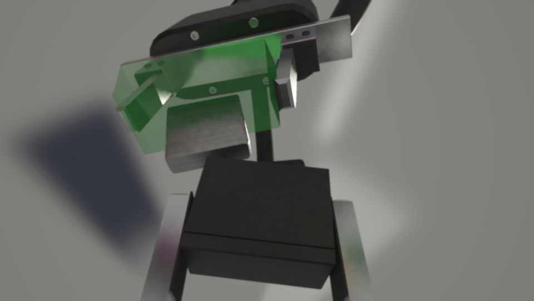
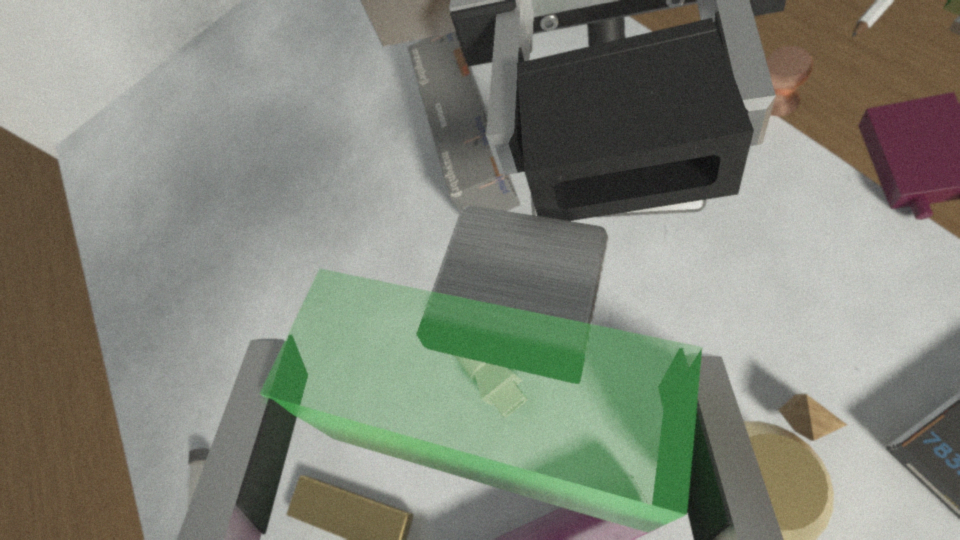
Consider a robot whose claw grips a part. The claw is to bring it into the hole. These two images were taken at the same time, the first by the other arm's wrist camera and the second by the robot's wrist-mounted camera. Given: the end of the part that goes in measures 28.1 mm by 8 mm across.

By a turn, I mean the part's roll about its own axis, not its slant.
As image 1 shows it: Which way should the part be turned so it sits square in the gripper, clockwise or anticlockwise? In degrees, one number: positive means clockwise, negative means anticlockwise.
-8.8
